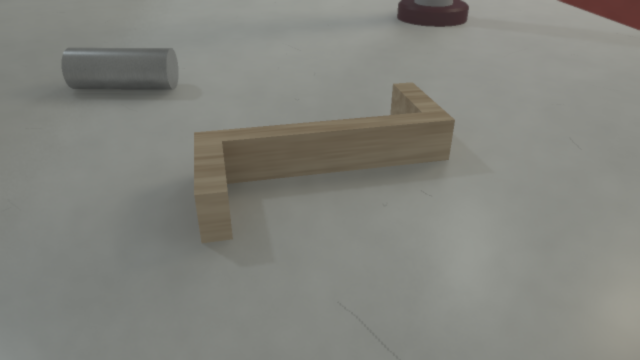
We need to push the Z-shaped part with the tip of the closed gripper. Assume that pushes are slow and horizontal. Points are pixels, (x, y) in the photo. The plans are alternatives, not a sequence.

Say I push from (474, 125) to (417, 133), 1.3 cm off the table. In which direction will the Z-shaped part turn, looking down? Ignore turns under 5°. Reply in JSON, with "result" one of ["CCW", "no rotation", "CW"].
{"result": "no rotation"}

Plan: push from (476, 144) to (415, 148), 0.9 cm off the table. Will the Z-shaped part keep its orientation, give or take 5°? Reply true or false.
true

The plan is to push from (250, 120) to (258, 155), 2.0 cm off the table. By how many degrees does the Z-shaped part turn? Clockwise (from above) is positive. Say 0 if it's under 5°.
-16

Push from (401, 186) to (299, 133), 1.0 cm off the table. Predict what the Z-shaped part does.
It slides, and turns counterclockwise by about 25° (seen from above).

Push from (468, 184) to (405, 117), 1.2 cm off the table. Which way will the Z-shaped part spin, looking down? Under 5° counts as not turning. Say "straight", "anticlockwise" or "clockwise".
anticlockwise

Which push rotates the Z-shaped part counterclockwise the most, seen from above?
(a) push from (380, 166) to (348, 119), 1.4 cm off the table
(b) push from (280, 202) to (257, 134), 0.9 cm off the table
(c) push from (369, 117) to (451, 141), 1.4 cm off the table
(a)

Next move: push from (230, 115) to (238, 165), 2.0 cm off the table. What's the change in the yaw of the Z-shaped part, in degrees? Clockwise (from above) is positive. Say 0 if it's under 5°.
-19

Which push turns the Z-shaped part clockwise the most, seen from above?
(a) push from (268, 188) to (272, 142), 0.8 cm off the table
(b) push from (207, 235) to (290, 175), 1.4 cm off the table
(a)
